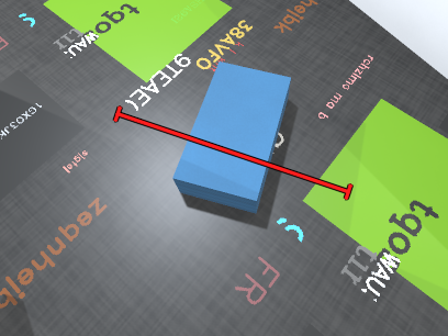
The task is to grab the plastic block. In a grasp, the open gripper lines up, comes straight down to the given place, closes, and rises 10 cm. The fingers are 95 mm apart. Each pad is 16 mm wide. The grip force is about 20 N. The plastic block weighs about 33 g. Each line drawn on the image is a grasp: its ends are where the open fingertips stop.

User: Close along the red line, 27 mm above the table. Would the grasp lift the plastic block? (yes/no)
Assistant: no
